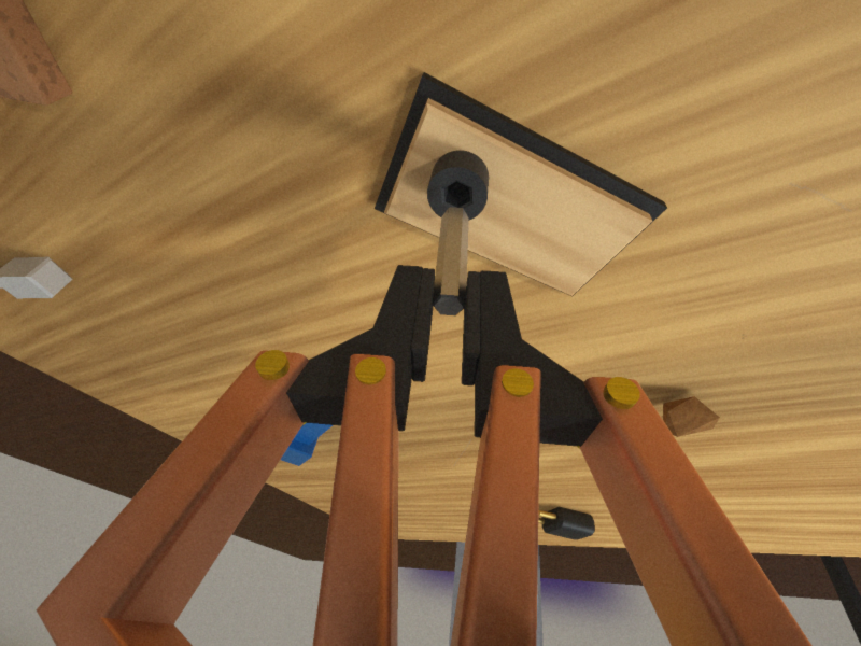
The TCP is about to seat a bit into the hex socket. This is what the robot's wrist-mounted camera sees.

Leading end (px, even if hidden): (455, 216)
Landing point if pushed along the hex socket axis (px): (457, 201)
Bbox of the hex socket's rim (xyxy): [443, 183, 469, 208]
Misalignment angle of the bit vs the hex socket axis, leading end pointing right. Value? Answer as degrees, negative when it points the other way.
-3
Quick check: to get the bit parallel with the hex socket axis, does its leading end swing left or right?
Right
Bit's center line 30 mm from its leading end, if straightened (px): (440, 302)
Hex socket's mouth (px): (456, 196)
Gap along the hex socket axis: 7 mm
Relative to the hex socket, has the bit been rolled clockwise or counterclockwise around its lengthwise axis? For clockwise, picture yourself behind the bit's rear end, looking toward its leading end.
Counterclockwise
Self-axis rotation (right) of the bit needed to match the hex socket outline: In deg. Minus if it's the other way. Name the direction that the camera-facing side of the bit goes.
22
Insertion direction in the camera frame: [0.14, -0.75, 0.65]
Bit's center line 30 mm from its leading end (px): (448, 304)
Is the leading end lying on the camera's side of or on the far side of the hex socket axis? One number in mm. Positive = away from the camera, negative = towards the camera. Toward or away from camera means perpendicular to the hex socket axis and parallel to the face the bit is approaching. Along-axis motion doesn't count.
1
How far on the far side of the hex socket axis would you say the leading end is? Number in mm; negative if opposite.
1
